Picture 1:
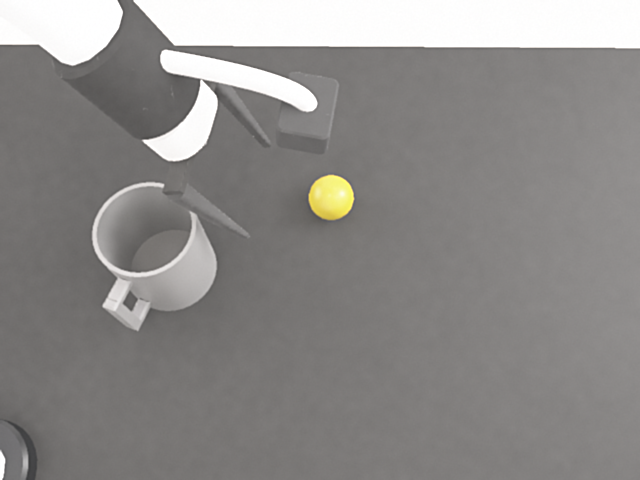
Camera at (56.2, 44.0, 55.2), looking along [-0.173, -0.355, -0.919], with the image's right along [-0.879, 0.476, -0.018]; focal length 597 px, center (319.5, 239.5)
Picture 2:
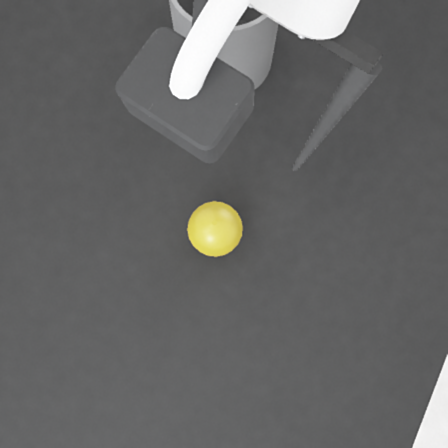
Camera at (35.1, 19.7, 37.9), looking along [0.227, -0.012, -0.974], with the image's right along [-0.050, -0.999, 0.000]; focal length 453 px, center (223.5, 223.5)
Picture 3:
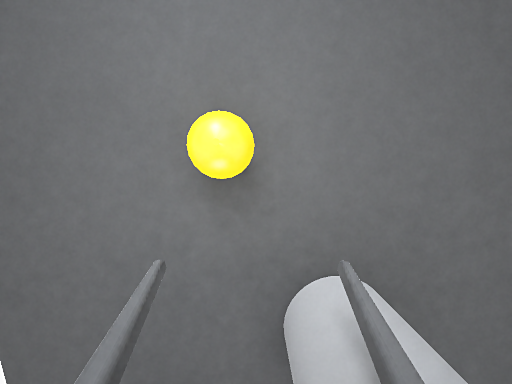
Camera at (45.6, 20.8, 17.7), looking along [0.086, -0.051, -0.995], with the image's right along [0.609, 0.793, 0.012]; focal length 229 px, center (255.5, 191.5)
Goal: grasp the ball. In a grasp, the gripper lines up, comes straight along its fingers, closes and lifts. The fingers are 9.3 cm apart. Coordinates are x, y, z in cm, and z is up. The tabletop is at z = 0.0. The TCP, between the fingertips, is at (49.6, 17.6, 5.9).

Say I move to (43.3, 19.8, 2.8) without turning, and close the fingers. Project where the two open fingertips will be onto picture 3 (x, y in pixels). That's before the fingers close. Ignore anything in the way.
(147, 148) and (292, 150)

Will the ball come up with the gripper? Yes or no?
Yes

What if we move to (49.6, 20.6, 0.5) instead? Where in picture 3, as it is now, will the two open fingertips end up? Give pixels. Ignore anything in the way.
(222, 212) and (344, 213)

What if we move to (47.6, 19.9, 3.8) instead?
(186, 202) and (338, 204)

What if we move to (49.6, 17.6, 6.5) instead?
(160, 269) and (343, 270)

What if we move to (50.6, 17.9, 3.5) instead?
(193, 258) and (337, 259)

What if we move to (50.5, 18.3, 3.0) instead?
(198, 250) and (338, 251)

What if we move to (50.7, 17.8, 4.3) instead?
(189, 265) and (342, 266)
